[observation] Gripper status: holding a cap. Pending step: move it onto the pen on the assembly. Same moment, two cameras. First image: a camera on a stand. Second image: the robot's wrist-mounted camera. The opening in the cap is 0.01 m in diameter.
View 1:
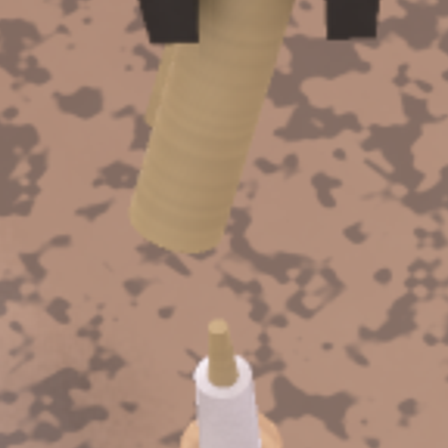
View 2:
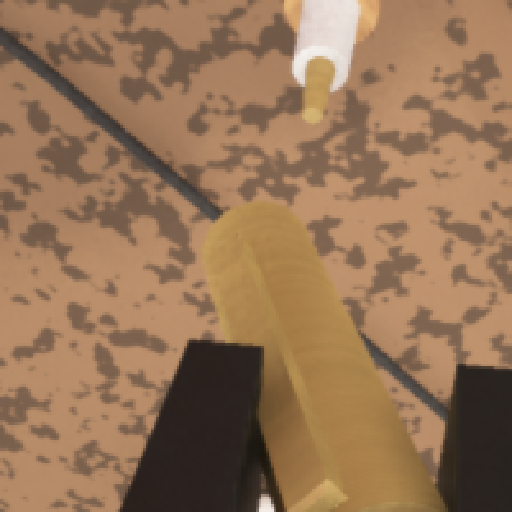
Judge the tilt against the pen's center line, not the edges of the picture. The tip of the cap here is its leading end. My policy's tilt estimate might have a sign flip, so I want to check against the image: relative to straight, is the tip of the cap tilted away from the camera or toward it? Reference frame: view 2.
The tip is tilted away from the camera.
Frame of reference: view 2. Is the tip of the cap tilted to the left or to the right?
The tip is tilted to the left.
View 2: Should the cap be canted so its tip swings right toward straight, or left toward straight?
Right
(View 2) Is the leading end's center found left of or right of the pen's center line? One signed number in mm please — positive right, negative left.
-3.7
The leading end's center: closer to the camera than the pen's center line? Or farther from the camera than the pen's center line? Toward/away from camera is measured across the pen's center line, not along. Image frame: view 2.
farther
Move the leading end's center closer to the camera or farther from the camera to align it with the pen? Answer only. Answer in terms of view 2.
closer
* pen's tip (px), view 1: (218, 326)
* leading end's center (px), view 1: (175, 225)
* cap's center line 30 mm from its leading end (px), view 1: (232, 32)
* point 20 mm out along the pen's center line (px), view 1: (208, 234)
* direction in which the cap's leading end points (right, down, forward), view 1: [-0.29, 0.73, 0.62]
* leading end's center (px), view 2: (255, 249)
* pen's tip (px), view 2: (312, 115)
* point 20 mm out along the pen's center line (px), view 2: (295, 213)
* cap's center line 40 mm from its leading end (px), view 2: (337, 457)
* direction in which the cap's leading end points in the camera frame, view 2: [-0.28, -0.38, 0.88]
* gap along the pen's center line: 24.6 mm
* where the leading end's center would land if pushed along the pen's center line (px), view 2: (282, 125)
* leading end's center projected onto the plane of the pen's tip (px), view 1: (188, 339)
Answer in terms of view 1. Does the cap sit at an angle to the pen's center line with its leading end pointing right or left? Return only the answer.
left
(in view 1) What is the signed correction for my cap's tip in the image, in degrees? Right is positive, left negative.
19°
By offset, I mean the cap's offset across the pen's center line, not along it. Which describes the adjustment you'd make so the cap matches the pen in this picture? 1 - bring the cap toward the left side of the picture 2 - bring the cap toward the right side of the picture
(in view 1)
2
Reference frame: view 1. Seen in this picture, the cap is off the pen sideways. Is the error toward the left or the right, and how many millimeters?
Toward the left, 4.1 mm
